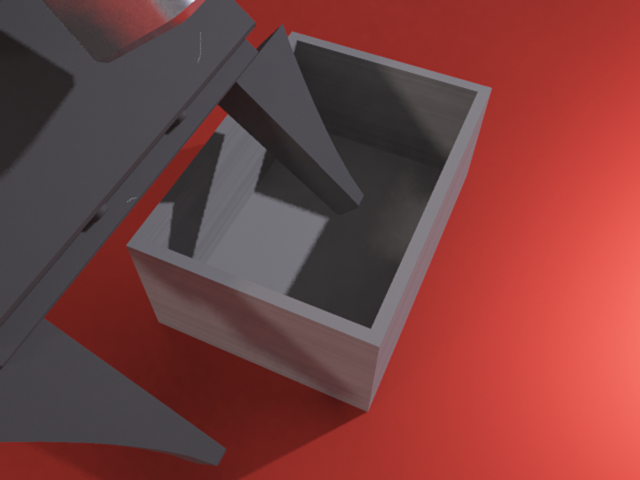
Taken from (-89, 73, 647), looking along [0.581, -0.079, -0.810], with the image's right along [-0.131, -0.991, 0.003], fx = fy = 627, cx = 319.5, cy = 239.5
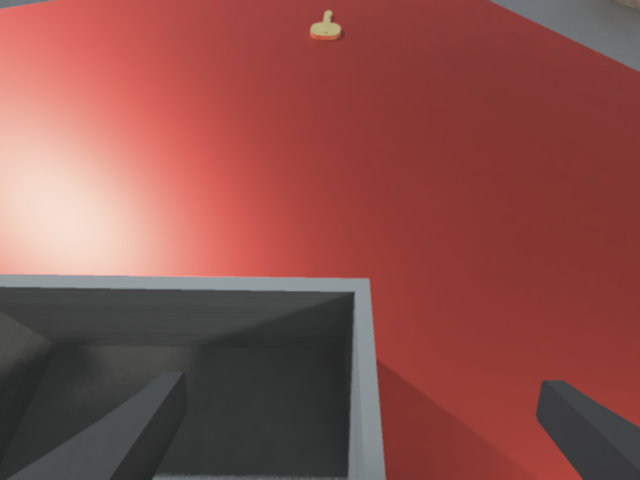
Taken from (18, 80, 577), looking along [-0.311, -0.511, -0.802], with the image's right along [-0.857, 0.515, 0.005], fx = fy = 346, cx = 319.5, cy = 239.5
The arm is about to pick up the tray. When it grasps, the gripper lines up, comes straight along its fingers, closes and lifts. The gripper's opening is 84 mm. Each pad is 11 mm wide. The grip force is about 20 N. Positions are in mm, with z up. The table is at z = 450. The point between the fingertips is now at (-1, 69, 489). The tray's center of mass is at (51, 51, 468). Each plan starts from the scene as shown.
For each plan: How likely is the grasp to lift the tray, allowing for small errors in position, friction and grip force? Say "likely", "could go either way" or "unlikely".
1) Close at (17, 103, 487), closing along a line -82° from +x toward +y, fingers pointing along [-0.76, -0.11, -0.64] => likely
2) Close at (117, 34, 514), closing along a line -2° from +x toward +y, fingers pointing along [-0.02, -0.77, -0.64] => unlikely
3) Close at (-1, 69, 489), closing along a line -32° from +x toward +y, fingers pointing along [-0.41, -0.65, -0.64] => likely
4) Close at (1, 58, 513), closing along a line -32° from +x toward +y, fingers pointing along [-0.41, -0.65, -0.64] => unlikely
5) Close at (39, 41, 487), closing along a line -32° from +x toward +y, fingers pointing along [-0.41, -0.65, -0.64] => unlikely
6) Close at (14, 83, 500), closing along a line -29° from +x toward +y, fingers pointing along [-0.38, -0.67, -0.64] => could go either way
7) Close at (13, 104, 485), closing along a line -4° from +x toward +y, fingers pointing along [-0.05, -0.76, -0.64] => unlikely
